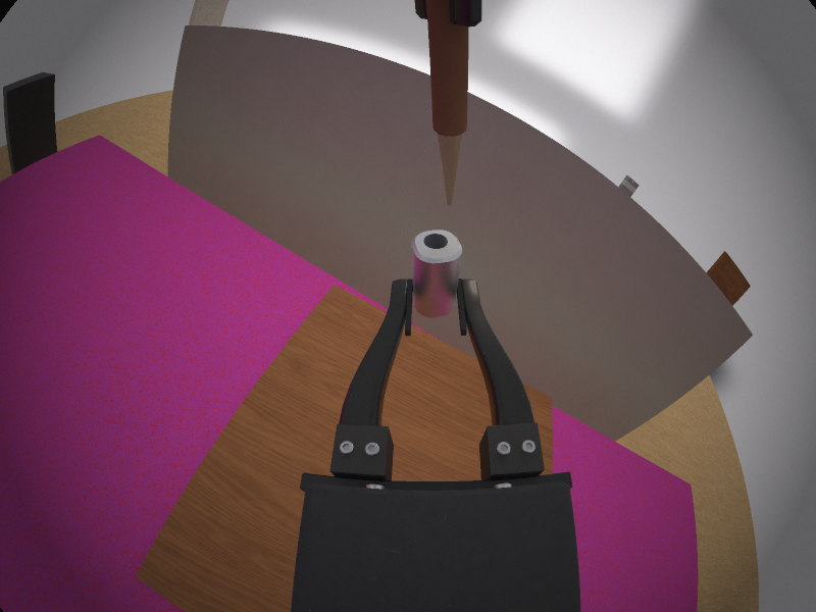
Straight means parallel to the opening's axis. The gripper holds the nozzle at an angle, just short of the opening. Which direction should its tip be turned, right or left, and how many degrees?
Left, 2 degrees
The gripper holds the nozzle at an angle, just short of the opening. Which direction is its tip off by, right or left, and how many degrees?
Right, 2 degrees
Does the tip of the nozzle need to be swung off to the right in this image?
No.
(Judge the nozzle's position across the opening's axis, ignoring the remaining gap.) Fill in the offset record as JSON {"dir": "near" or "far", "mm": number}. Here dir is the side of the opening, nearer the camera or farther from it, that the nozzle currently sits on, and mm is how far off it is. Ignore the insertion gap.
{"dir": "far", "mm": 12.9}
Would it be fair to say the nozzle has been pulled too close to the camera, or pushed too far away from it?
pushed
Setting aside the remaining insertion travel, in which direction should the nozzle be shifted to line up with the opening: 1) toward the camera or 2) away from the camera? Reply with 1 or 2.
1
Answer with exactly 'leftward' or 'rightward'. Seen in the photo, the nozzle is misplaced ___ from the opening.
rightward
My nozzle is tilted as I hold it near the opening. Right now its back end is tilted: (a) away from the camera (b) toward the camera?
b
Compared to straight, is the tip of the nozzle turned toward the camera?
No
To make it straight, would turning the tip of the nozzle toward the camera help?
Yes
